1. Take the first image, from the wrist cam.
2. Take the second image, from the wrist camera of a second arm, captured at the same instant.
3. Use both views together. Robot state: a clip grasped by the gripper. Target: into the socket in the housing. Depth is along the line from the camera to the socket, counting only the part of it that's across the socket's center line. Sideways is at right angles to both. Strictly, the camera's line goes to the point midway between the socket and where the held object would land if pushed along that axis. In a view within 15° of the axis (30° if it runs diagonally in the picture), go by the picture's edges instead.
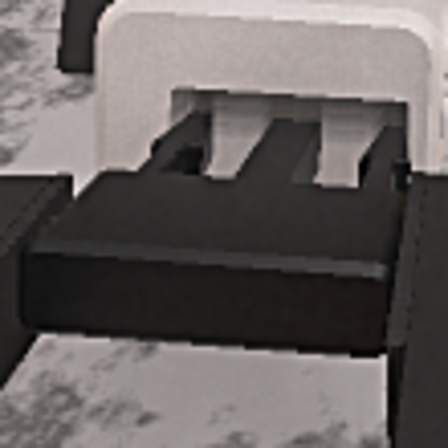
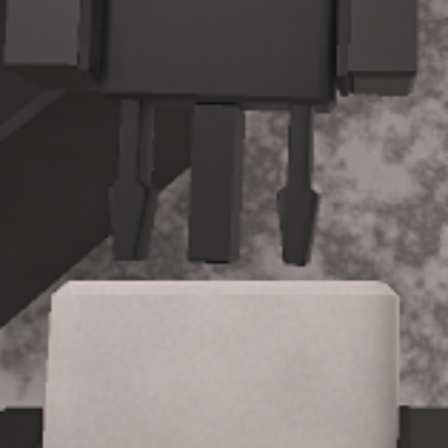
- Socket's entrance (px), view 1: [289, 118]
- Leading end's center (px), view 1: [297, 142]
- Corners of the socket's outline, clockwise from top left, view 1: [170, 87], [410, 101], [407, 150], [169, 135]
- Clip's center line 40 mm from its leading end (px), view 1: [225, 266]
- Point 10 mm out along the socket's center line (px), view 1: [277, 147]
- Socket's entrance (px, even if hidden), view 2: [221, 283]
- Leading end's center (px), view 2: [214, 262]
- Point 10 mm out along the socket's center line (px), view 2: [223, 224]
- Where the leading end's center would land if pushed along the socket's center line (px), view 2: [213, 284]
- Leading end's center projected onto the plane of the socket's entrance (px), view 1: [301, 132]
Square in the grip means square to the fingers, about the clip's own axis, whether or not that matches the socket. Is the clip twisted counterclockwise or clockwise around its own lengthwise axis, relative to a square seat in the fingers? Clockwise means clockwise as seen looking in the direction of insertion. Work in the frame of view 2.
Clockwise
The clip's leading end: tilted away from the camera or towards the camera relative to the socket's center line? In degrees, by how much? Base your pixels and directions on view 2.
Away, 5.3 deg
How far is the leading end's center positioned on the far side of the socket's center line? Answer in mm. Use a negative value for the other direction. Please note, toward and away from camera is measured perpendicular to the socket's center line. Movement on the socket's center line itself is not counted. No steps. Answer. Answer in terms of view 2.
2
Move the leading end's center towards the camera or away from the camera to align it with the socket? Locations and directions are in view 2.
Towards
